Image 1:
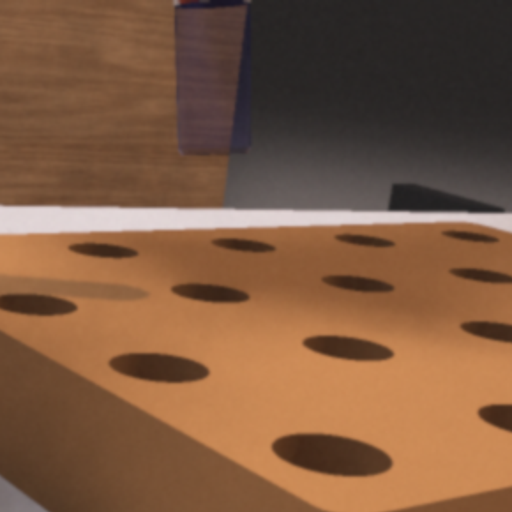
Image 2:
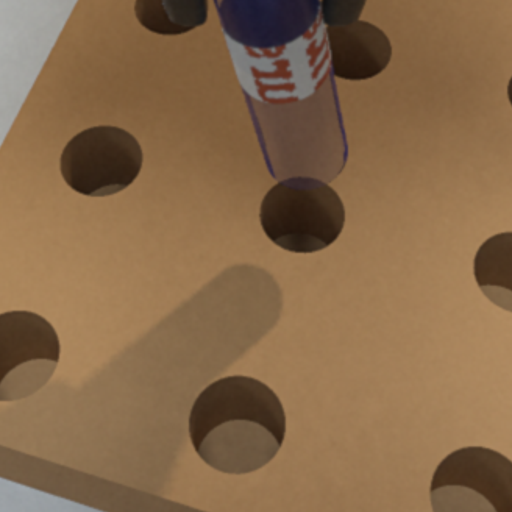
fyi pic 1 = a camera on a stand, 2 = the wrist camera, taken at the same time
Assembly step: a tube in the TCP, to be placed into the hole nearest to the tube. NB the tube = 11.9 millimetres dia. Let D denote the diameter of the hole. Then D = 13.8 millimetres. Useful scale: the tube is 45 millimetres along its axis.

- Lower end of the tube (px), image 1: x=214, y=154
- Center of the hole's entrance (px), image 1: x=210, y=293
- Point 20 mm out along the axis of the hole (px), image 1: x=224, y=173
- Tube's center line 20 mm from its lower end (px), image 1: x=212, y=21
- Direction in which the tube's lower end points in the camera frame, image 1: [0.04, 0.95, 0.30]
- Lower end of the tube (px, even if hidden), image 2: x=307, y=156
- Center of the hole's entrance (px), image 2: x=302, y=214
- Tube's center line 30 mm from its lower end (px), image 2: x=274, y=27
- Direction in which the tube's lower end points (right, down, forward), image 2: [0.17, 0.60, 0.79]
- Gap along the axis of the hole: 0.023 m
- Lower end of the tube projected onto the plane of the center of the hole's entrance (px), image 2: x=302, y=232
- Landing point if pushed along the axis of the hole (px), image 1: x=198, y=295

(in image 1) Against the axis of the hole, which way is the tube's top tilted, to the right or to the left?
Left

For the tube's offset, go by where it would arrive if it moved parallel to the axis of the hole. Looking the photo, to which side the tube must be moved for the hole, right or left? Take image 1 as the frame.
Right

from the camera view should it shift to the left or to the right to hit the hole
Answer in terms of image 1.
to the right

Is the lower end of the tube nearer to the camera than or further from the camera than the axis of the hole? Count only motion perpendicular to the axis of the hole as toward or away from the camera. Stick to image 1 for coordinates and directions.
Nearer

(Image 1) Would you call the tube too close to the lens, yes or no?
Yes

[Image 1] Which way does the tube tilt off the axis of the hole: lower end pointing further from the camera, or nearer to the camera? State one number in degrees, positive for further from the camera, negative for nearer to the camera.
-5.7
